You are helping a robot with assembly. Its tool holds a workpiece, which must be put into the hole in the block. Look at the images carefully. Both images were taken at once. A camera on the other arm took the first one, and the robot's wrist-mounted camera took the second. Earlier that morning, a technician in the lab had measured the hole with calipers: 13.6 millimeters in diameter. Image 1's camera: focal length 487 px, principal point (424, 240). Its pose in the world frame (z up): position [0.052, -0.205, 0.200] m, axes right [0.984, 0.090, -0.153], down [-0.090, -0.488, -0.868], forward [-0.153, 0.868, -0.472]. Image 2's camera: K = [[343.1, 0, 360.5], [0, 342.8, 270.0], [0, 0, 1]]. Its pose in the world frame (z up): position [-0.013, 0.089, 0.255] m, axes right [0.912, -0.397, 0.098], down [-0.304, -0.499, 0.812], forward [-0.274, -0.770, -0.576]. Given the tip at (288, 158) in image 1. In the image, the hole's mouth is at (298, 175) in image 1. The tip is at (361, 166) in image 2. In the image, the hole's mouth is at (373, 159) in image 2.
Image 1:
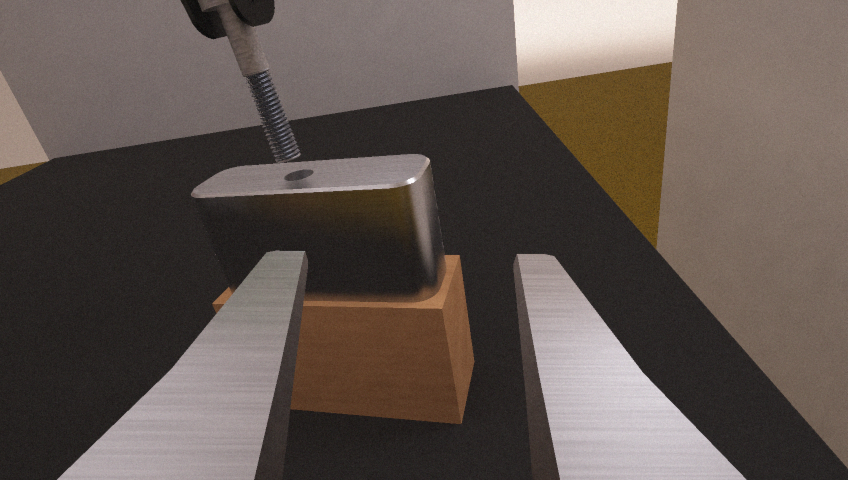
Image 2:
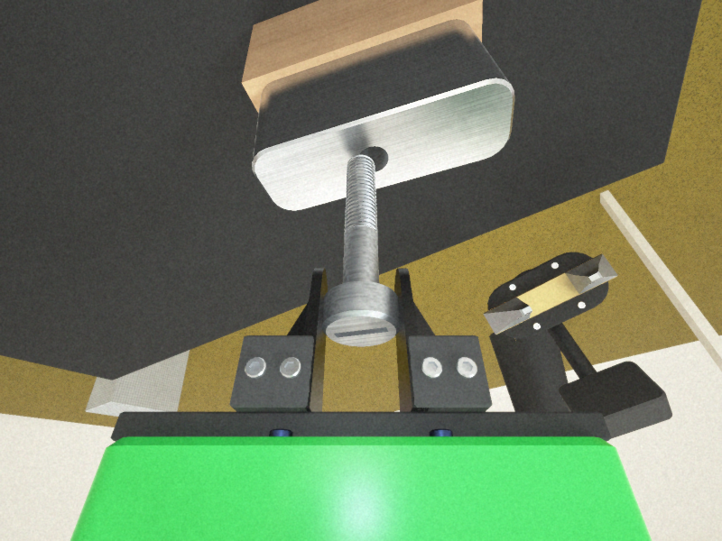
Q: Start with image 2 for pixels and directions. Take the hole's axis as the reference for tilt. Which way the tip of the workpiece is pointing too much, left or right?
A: It points too much to the right.

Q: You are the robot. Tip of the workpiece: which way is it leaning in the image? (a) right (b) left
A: a

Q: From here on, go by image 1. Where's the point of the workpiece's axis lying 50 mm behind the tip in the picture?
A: (245, 43)

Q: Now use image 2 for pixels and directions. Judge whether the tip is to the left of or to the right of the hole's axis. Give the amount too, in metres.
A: Left, 0.0055 m

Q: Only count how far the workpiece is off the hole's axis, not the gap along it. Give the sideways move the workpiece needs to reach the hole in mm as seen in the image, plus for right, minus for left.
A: +5.5 mm

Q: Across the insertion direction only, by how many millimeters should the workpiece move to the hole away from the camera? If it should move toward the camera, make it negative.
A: +3.4 mm

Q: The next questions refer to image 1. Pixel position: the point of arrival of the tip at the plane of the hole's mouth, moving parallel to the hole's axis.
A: (292, 172)

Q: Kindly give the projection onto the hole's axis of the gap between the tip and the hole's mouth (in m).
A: 0.0068 m

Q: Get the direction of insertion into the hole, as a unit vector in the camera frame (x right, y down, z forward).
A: [0.15, 0.87, 0.47]

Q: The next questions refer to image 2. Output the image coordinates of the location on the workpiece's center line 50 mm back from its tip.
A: (361, 262)

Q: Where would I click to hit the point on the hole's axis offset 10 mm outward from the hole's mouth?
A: (375, 174)

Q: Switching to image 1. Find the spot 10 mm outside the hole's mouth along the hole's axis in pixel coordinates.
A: (292, 154)

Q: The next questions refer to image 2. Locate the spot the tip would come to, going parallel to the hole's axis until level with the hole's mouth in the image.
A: (359, 155)
